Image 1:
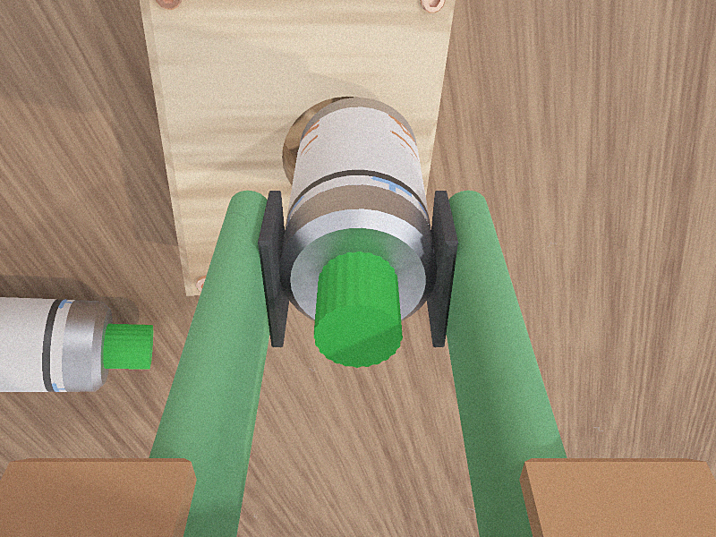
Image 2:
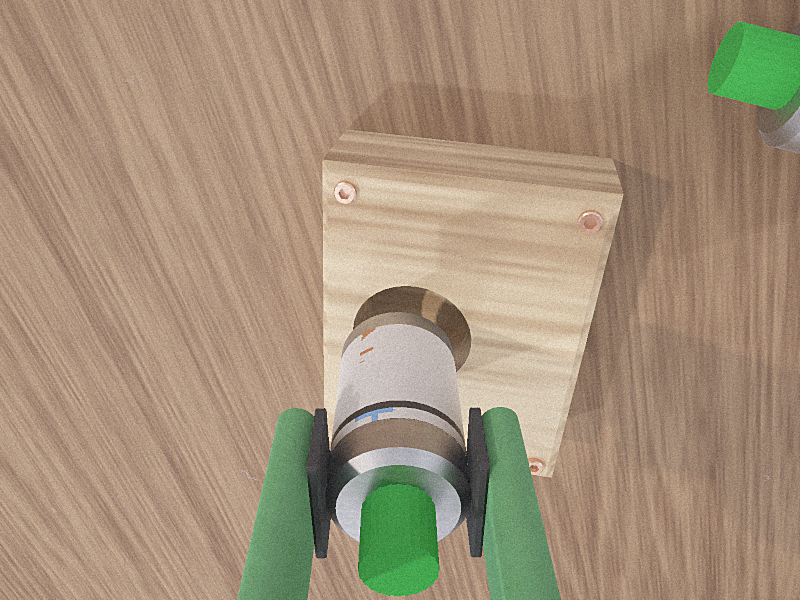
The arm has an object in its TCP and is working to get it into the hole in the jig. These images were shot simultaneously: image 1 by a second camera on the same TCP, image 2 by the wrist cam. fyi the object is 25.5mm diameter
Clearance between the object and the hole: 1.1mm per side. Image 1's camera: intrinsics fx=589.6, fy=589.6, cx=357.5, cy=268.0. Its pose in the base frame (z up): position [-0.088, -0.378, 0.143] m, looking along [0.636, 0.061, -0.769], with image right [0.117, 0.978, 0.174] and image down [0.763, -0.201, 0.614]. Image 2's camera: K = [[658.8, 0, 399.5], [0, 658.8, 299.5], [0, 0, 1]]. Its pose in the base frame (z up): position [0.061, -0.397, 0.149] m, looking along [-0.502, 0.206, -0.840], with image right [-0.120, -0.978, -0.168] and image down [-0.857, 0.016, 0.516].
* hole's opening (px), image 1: (343,155)
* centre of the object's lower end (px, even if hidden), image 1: (358,149)
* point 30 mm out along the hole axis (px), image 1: (368,231)
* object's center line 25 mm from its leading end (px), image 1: (358,212)
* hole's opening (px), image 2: (411,337)
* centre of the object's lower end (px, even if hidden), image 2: (397,354)
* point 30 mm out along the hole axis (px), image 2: (387,425)
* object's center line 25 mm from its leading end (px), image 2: (398,428)
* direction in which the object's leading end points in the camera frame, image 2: [-0.01, -0.52, 0.85]
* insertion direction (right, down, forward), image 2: [0.17, -0.52, 0.84]
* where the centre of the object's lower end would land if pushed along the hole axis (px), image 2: (399,346)
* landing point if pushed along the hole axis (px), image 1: (355,143)

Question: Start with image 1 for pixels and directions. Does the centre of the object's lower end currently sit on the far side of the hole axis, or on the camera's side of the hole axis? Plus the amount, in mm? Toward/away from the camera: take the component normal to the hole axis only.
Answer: 1.9 mm to the camera's side

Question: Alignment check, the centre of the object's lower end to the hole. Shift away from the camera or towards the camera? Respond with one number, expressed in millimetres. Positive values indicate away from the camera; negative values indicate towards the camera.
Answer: 1.9

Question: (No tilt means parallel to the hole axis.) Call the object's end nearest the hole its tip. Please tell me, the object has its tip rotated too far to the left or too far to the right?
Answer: Too far to the right.

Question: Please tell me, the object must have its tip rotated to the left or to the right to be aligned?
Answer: To the left.

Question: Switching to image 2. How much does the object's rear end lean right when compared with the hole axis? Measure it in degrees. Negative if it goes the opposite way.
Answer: 10

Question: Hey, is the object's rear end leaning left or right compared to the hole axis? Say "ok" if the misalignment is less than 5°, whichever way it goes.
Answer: right
